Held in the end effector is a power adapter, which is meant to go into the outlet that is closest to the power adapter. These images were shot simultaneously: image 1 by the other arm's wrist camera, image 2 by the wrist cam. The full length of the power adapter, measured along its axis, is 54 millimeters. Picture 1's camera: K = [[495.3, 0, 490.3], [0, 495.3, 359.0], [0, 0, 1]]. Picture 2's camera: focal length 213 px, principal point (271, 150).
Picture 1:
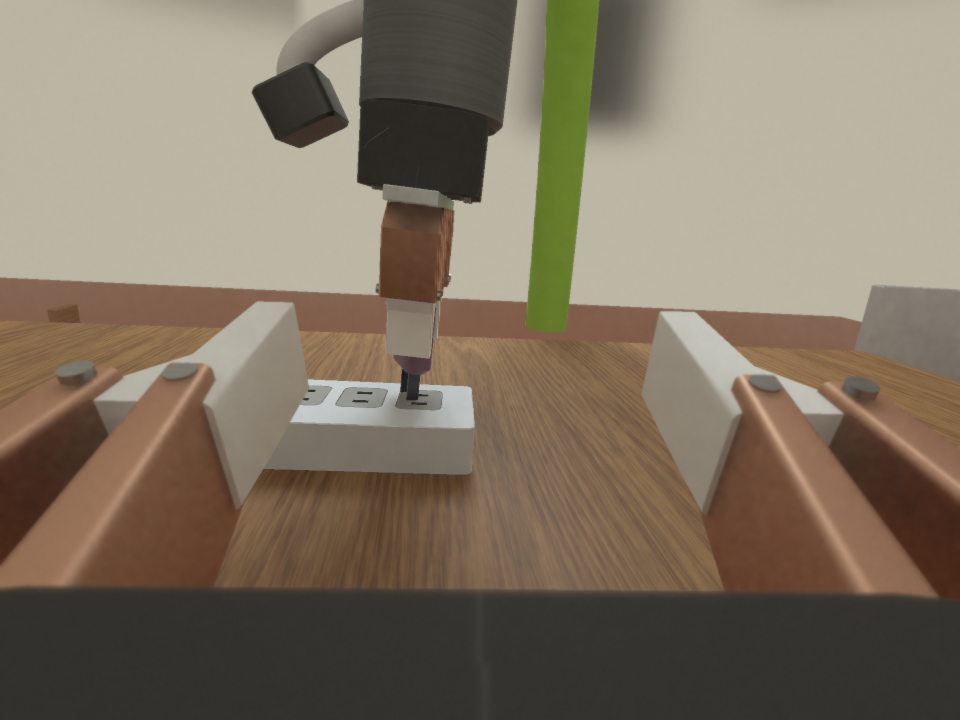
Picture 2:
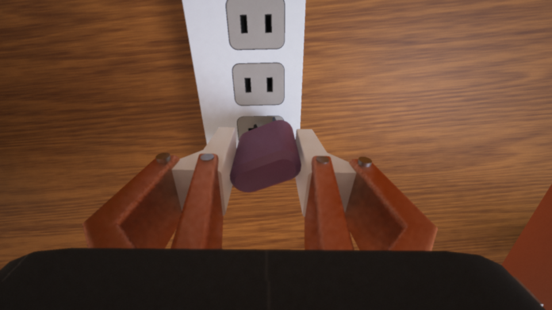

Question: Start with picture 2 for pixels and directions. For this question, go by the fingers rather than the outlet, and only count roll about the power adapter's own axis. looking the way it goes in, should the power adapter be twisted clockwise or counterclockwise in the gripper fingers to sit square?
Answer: clockwise
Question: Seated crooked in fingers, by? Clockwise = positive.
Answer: -24°
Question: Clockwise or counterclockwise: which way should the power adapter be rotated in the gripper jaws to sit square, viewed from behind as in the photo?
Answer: Clockwise
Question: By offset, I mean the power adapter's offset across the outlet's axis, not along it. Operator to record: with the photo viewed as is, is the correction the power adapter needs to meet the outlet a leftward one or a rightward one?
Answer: Leftward
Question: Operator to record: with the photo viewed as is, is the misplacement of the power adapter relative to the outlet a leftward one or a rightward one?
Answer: Rightward
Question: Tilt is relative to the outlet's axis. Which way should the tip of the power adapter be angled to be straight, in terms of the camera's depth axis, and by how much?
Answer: Away from the camera, 3°
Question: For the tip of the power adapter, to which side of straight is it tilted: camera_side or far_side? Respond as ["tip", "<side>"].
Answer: ["tip", "camera_side"]
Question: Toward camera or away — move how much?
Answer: 6.6 mm away from the camera.
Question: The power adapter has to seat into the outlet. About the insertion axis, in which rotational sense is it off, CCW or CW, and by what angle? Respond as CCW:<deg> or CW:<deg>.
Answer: CCW:21
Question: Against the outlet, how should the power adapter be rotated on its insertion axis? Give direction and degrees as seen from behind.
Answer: Clockwise 21°
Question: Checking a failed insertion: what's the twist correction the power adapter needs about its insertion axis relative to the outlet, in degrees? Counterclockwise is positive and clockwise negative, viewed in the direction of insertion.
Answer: -21°
